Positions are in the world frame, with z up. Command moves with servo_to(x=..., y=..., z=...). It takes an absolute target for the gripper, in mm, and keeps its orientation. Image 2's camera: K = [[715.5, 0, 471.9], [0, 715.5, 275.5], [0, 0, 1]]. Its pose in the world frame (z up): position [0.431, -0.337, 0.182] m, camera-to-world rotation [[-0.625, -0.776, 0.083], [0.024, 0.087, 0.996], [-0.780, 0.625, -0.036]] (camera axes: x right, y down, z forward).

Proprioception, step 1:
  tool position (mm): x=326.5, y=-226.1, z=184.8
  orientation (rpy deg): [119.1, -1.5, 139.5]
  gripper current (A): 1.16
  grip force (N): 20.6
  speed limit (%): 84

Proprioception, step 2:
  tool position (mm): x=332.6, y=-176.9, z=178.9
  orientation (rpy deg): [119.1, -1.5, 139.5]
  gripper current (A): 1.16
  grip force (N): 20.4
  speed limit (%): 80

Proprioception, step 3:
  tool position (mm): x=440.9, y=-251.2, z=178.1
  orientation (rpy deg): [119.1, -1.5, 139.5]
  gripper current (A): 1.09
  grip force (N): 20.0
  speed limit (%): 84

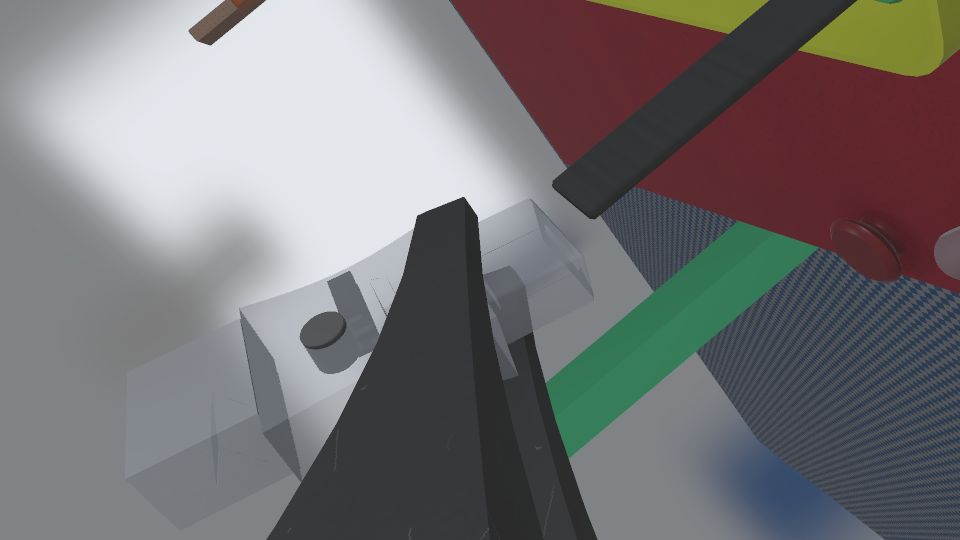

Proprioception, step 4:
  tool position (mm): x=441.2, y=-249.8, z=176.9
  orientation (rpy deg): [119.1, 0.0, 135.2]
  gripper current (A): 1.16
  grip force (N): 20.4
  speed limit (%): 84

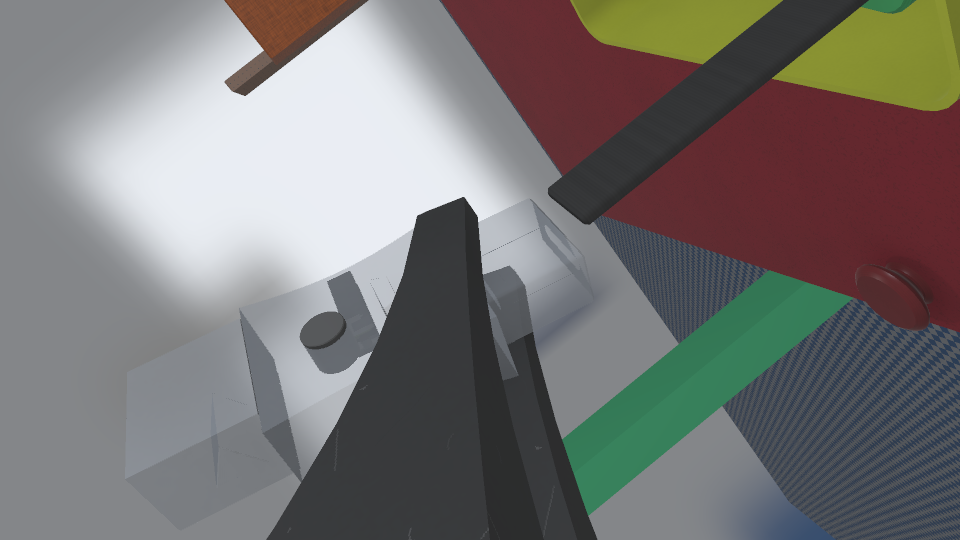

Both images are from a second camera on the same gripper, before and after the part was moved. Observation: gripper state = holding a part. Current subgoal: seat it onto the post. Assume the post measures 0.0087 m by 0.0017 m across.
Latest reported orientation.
[119.1, 0.0, 135.2]
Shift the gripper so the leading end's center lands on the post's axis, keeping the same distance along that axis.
servo_to(x=444.4, y=-252.0, z=176.9)
